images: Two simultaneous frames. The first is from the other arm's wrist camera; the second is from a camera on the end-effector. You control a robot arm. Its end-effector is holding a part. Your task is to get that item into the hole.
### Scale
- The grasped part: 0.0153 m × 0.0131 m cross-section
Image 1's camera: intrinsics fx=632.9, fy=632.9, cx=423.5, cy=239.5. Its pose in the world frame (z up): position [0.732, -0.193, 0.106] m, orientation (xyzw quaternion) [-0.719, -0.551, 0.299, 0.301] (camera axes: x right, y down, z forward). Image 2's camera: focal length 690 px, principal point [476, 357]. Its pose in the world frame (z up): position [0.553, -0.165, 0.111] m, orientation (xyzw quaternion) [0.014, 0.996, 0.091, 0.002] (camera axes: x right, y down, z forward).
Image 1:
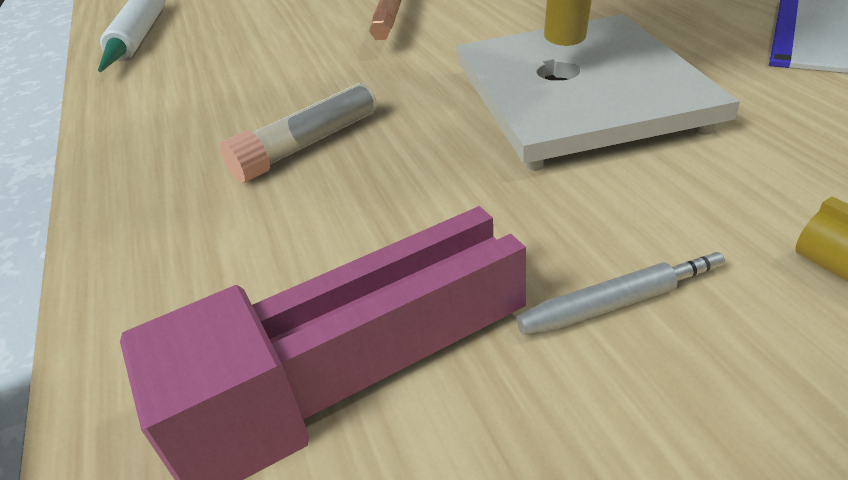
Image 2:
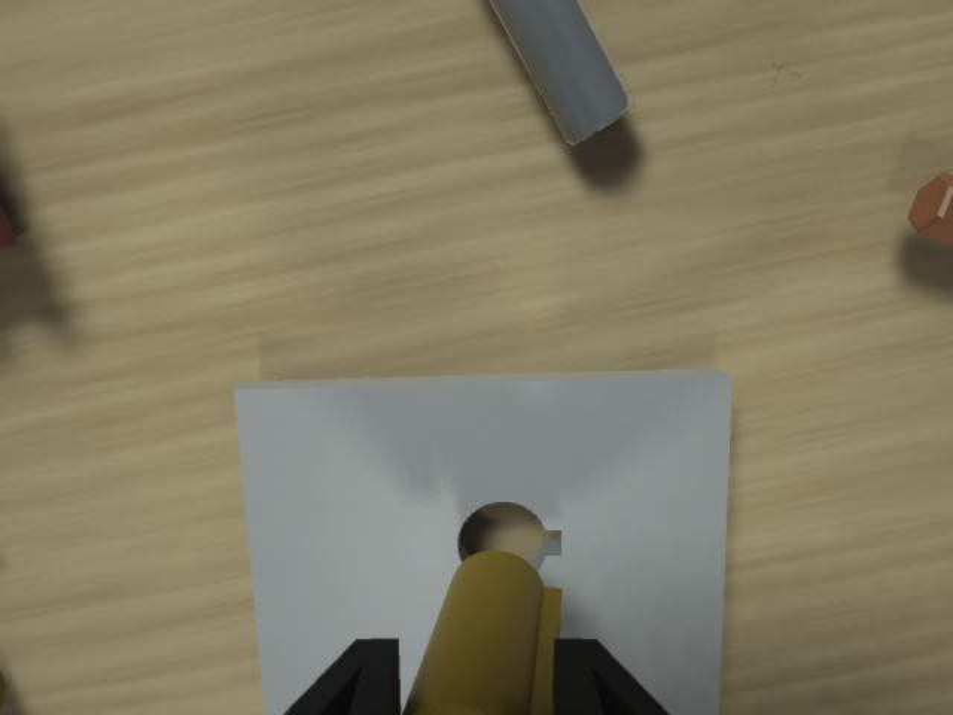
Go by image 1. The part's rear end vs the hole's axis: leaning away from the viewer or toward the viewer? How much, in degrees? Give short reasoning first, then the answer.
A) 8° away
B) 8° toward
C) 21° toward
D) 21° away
Tip at [564, 34]
10 mm back along its center line: [568, 4]
If it were straight, that would be at [566, 2]
The difference has a component of 1.7 px toward the viewer
At about 1.22 px/mm, that's 1.7 / 1.22 = 1.4 mm
Its rear end leans asin(1.4 / 10) = 8° that way, so its tip points away from the viewer
Final answer: B

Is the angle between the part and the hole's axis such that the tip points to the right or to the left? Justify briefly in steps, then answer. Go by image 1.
Tip at [564, 34]
10 mm back along its center line: [568, 4]
If it were straight, that would be at [566, 2]
The difference has a component of 2.3 px to the right
At about 3.4 px/mm, that's 2.3 / 3.4 = 0.7 mm
Its rear end leans asin(0.7 / 10) = 4° that way, so its tip points to the left
Final answer: left

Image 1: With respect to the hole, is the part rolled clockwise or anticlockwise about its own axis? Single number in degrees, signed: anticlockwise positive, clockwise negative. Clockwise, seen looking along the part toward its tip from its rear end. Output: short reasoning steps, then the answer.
Across its tip, its midline runs from [544, 37] to [584, 31]
Matched to the hole, that would run from [545, 37] to [584, 30]
So it's rolled about 2° clockwise
Final answer: -2

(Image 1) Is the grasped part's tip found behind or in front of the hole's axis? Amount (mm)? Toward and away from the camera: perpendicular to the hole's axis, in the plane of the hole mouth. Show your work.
Image 1: tip at [564, 34], hole at [558, 70]
Image 2: tip at [497, 594], hole at [503, 545]
Let g be the gap along the axis, d the offset away from image 1's camera, and s the offset to the right in image 1
s ≈ 1.6 mm
In image 1 it looks 11.0 mm out along the axis: 0.9 g + 0.43 d = 11.0
In image 2 it looks -1.3 mm across the axis (right is positive): 0.9 d - 0.44 s = -1.3
Solving: g = 12.5 mm, d = -0.7 mm
Final answer: in front, 0.7 mm
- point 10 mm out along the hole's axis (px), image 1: [559, 41]
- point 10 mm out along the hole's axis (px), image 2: [505, 577]
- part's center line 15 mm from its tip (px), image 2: [481, 663]
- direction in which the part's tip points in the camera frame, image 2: [0.15, -0.19, 0.97]
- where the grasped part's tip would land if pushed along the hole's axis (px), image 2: [495, 552]
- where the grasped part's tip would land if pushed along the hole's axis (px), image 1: [563, 71]
